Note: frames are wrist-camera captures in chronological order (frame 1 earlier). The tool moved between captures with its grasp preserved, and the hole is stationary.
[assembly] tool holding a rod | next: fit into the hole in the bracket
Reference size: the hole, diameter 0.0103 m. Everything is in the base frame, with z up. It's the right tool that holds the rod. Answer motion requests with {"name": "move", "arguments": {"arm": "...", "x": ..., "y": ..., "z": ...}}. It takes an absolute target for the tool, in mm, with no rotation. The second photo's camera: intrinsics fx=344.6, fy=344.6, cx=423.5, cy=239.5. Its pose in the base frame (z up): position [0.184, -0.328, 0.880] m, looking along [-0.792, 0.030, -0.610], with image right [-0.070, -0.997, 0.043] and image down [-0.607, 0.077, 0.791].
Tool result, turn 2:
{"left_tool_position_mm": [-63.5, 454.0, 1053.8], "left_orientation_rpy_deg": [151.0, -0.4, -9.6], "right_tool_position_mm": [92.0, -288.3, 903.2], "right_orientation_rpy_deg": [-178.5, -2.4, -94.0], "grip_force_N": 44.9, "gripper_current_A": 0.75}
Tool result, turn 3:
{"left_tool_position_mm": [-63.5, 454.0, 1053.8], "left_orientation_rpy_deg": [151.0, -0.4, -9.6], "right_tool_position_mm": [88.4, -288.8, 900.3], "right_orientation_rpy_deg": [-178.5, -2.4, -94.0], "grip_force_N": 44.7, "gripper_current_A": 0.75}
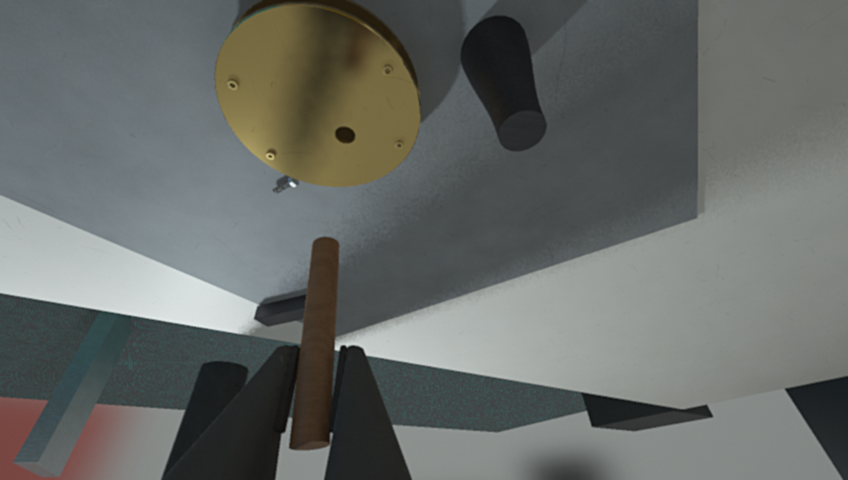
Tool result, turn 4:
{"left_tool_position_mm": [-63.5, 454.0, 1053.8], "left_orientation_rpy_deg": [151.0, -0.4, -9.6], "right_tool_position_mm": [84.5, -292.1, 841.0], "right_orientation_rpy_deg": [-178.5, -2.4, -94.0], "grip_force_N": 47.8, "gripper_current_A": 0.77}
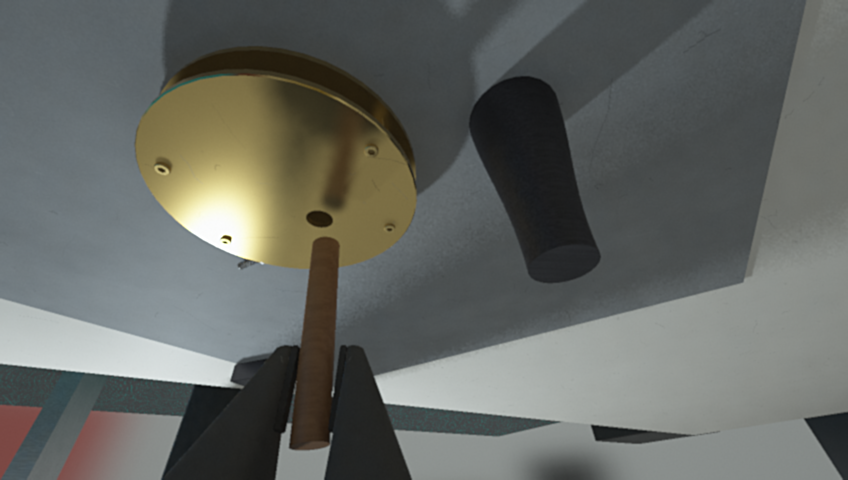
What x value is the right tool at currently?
84.5
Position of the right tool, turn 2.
[92.0, -288.3, 903.2]
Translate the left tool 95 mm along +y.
{"name": "move", "arguments": {"arm": "left", "x": -63.5, "y": 549.0, "z": 1053.8}}
